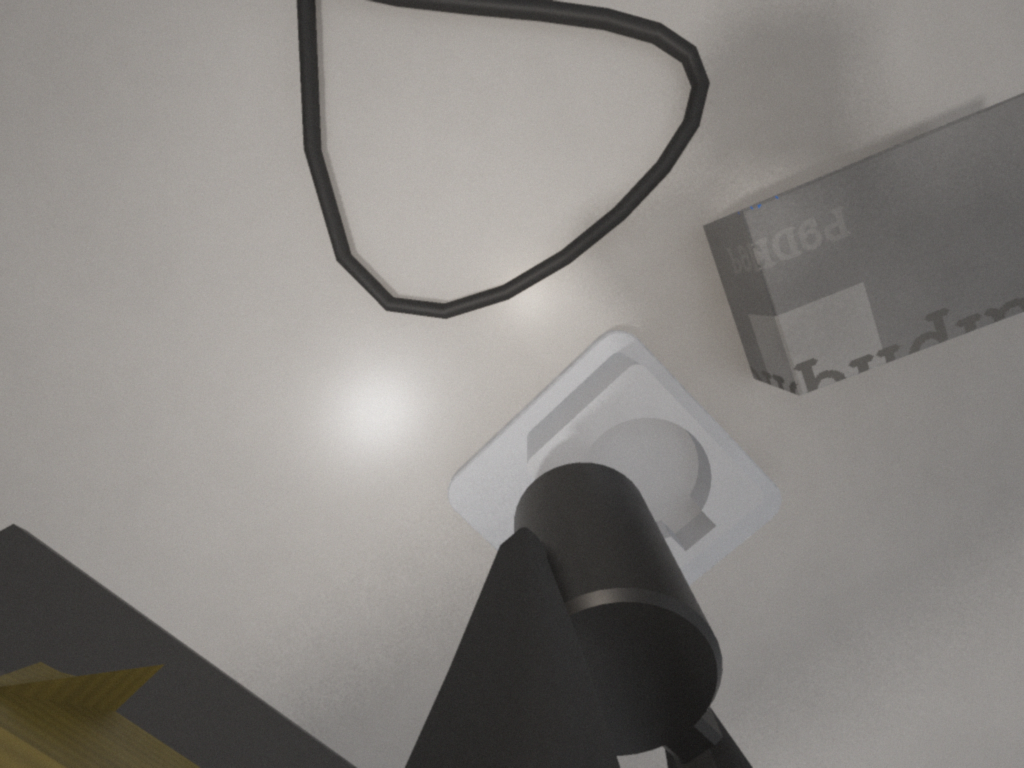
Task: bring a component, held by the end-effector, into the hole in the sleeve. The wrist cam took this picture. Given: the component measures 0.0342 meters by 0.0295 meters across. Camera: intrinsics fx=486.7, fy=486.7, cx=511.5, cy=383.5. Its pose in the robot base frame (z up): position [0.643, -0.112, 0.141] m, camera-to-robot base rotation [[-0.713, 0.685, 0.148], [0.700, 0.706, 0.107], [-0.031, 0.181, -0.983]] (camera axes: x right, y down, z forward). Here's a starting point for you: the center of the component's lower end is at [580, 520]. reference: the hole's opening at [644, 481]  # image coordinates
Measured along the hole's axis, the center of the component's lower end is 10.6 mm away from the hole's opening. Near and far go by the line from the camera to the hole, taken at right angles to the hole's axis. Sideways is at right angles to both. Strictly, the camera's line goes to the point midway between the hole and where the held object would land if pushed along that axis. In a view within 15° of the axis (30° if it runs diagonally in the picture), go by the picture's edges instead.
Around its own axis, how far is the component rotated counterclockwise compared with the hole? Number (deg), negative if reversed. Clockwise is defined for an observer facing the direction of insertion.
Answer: -1

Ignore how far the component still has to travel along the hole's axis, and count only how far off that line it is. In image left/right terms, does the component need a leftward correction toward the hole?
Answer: No

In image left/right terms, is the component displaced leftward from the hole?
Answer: Yes

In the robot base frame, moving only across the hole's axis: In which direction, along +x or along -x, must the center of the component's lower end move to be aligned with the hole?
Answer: -x

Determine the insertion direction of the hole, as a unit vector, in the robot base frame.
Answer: [0.00, 0.00, -1.00]

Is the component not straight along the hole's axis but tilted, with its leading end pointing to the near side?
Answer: yes

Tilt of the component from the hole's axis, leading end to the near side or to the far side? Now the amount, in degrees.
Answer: near side, 6°

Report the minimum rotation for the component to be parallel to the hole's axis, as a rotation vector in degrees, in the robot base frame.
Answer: [5, -3, 0]
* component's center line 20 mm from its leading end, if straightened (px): [591, 570]
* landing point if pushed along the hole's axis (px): [575, 500]
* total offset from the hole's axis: 17.3 mm
